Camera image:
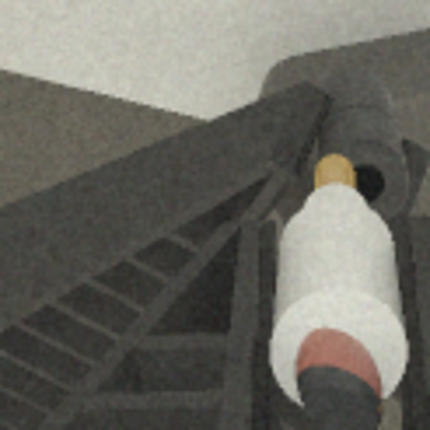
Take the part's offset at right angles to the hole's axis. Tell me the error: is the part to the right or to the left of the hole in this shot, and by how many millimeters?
To the left, 3 millimeters

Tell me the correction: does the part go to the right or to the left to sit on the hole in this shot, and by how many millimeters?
To the right, 3 millimeters

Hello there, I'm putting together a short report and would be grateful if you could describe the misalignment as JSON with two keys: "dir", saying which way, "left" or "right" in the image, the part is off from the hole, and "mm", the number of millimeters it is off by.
{"dir": "left", "mm": 3}

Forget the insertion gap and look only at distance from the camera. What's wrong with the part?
Too close to the camera.
